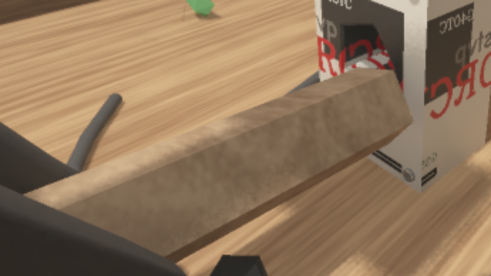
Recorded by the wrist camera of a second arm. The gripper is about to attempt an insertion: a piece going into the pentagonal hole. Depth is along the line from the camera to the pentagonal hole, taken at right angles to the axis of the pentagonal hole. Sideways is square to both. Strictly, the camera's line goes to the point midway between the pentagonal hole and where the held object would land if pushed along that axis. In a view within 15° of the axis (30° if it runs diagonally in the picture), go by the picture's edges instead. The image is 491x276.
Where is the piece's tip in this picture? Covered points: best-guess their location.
[383, 102]

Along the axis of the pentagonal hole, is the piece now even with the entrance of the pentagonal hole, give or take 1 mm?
No

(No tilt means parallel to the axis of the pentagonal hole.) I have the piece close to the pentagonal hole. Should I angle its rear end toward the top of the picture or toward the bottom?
Bottom

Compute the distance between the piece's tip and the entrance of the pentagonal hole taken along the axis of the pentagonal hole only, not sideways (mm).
7 mm

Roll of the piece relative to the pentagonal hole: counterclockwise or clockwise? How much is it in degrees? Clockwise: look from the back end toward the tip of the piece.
Clockwise, 1 degree

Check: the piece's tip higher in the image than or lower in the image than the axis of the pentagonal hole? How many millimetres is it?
Lower, 16 mm

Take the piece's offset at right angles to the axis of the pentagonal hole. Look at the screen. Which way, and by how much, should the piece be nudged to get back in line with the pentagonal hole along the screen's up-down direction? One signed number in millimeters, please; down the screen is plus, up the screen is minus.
-16 mm

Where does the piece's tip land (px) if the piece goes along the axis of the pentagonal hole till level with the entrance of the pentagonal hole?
[397, 94]

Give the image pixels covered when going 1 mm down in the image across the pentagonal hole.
2.8

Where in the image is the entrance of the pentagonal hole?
[364, 58]

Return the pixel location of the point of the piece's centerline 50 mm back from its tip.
[243, 167]

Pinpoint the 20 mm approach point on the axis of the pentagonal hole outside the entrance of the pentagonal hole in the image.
[318, 79]

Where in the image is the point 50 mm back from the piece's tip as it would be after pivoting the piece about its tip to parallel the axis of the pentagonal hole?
[244, 177]

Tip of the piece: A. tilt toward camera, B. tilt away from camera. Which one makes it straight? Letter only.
A

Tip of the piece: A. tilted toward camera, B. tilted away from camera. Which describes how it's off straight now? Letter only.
B

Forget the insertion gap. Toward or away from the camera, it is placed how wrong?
Too much toward the camera
